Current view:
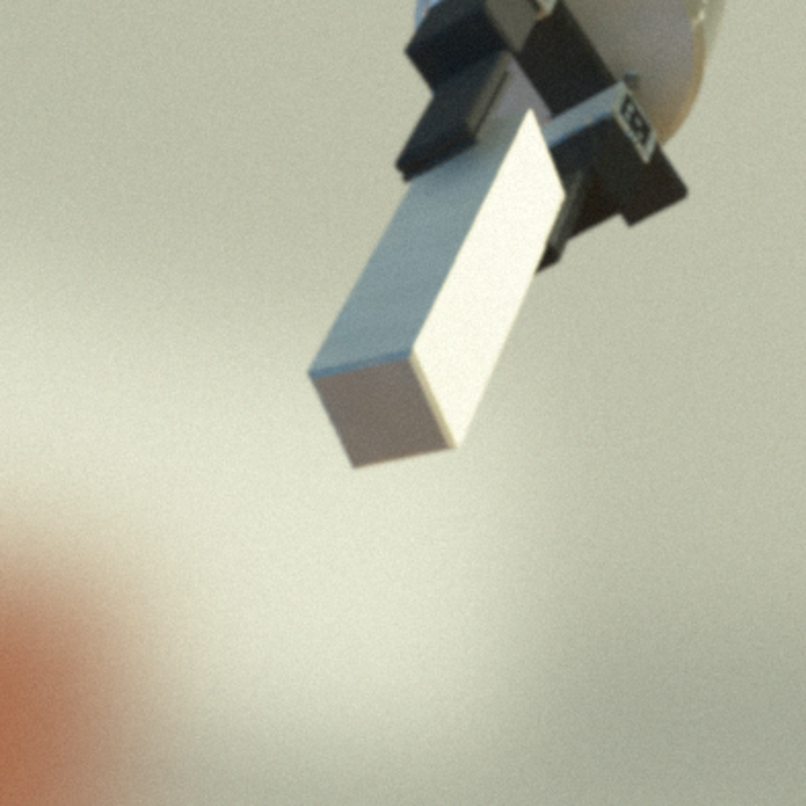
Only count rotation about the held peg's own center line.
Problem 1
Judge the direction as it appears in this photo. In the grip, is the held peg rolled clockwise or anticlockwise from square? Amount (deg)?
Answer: clockwise, 13.9°
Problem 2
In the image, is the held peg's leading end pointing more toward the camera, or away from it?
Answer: toward
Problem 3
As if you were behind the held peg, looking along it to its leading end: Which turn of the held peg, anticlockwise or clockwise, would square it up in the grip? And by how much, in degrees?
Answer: clockwise, 13.9°
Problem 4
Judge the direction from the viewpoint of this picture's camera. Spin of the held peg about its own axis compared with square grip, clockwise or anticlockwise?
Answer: clockwise
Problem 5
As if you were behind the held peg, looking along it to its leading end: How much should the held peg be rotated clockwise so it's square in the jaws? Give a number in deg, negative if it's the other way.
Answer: 13.9
